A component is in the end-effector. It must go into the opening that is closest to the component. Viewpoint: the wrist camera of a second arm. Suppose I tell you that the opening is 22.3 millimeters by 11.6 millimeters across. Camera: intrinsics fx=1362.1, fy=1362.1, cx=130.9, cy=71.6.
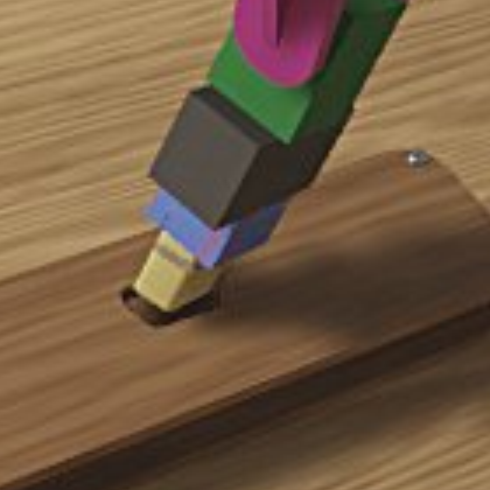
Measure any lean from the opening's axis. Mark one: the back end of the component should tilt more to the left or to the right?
left
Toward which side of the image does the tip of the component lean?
Left
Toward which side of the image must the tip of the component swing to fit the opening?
Right
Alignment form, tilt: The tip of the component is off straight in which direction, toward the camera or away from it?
The tip is off straight by 14° toward the camera.
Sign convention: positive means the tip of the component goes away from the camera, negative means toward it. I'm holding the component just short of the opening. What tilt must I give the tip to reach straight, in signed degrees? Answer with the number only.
14
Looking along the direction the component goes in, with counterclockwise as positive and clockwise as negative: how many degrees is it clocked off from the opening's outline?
20°
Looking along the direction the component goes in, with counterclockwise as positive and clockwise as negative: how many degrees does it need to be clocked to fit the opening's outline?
-20°
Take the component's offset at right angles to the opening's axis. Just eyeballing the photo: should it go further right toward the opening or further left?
It should go further right.
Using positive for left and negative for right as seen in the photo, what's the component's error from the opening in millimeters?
+1.2 mm
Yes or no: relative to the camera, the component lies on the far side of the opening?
No
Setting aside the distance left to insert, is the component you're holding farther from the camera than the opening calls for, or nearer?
Nearer
